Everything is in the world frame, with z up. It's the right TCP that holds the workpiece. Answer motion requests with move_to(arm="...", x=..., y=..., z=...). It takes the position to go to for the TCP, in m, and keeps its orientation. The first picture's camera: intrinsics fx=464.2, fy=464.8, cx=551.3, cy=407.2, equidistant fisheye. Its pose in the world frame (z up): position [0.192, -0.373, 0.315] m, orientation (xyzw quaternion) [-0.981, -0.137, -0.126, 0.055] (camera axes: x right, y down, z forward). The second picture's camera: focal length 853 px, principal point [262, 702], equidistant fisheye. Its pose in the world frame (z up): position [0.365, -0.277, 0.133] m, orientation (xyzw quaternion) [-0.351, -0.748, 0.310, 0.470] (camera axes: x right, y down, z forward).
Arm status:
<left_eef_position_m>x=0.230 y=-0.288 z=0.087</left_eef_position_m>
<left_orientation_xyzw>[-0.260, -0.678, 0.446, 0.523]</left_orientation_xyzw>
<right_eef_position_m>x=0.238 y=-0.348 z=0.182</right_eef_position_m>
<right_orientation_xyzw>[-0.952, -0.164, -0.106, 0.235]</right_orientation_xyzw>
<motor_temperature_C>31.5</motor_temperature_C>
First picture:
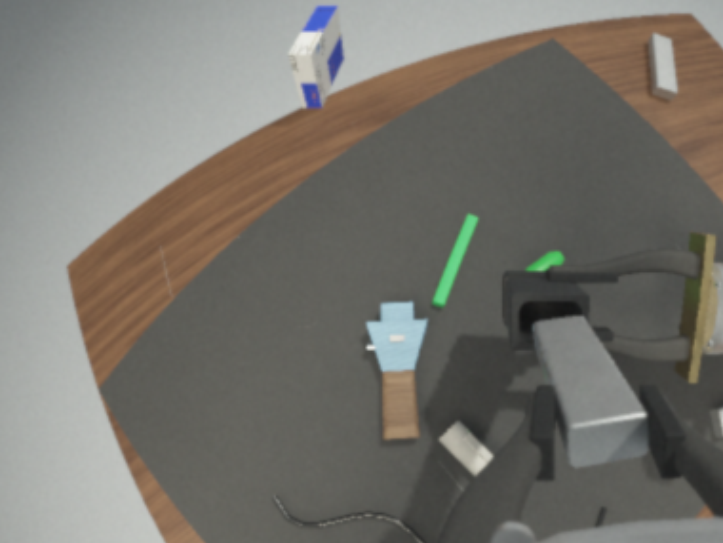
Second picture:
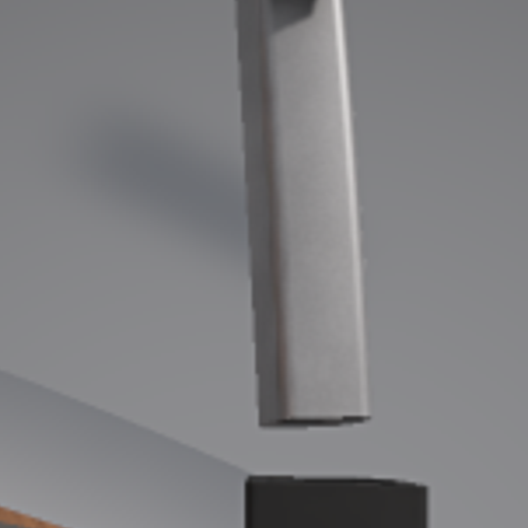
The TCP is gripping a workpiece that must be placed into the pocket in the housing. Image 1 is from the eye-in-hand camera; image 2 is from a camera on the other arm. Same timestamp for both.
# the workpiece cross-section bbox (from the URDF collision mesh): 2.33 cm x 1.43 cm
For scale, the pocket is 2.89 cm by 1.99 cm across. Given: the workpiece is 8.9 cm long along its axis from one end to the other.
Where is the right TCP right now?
x=0.238 y=-0.348 z=0.182
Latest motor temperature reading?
31.5 C
